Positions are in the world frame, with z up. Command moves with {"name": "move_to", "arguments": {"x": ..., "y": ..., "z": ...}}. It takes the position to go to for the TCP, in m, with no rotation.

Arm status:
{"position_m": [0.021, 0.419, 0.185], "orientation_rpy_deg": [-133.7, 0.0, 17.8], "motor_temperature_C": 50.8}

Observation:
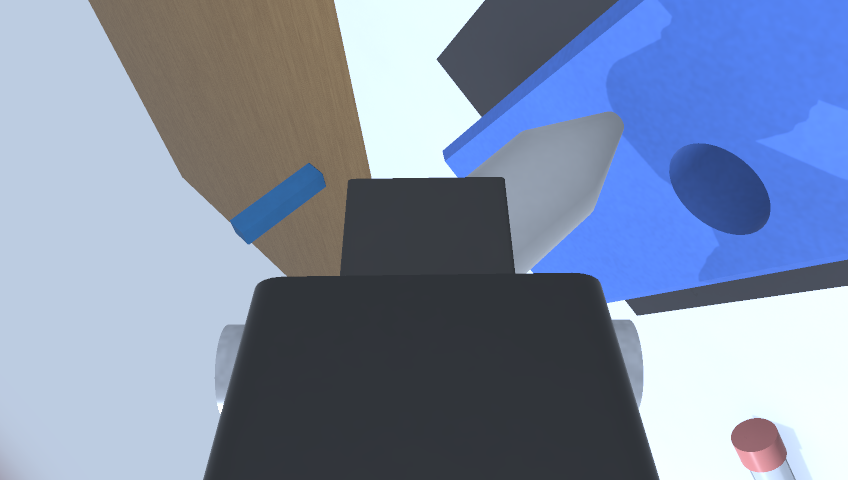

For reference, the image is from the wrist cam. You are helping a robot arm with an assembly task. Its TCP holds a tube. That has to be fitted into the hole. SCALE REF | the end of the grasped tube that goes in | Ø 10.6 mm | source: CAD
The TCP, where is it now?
[0.021, 0.419, 0.185]
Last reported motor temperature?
50.8 C
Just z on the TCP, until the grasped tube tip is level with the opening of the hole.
{"name": "move_to", "arguments": {"x": 0.021, "y": 0.419, "z": 0.183}}
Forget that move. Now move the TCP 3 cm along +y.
{"name": "move_to", "arguments": {"x": 0.021, "y": 0.449, "z": 0.185}}
